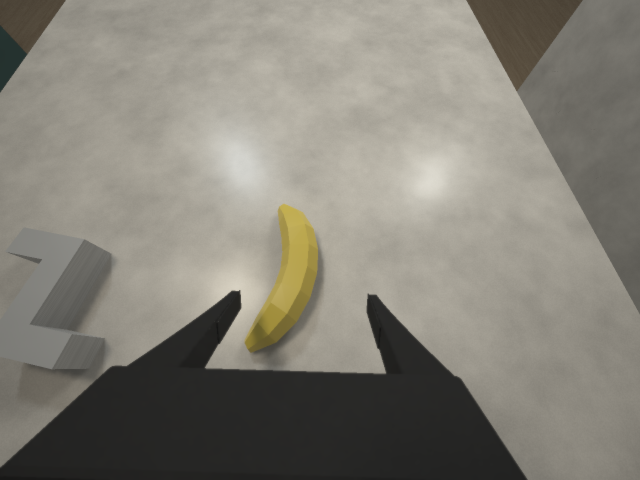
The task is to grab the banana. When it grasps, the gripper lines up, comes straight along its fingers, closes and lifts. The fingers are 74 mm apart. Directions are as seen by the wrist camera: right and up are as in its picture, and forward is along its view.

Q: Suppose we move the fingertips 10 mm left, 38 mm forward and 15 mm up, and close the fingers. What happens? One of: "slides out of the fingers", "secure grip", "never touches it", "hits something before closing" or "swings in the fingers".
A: secure grip

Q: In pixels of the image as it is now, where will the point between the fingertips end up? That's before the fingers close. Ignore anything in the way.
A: [293, 268]

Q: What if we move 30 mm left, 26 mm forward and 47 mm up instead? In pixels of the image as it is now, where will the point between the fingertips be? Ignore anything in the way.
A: [262, 223]

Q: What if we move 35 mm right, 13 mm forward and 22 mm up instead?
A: [360, 261]

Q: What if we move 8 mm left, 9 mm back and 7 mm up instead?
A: [288, 292]
